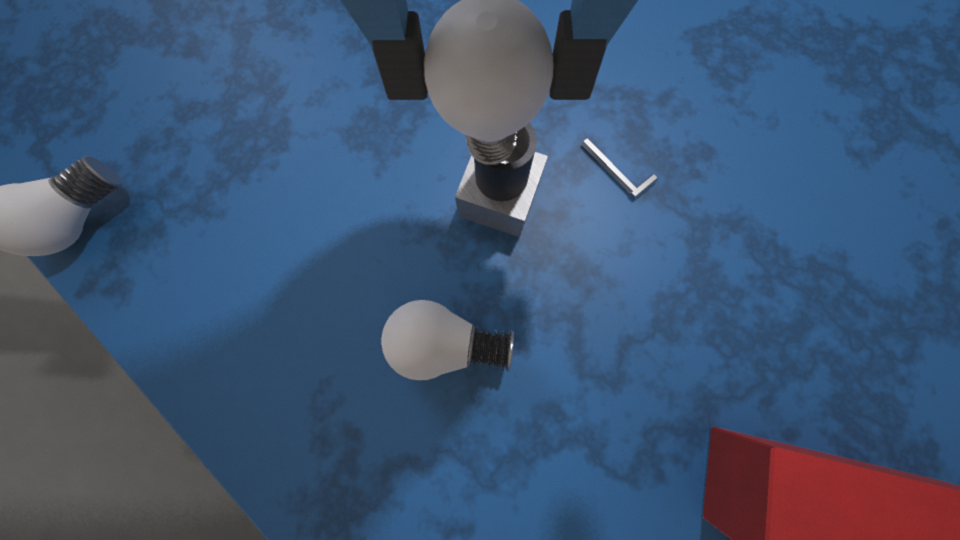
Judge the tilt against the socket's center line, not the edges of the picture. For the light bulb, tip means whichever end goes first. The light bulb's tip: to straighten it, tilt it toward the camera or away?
Toward, by 3°.
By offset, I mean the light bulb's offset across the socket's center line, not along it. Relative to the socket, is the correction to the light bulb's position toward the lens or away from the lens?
Away from the lens
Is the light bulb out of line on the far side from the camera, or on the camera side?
On the camera side, 2.5 mm.
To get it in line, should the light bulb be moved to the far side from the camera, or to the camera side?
To the far side from the camera, 2.5 mm.
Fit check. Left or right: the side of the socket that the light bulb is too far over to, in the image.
Left
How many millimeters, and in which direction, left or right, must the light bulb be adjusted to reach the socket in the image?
4.7 mm, right
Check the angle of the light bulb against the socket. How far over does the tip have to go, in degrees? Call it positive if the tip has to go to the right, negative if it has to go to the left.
-2°
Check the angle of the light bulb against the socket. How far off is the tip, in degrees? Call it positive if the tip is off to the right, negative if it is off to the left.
+2°
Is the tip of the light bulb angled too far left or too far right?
Too far right
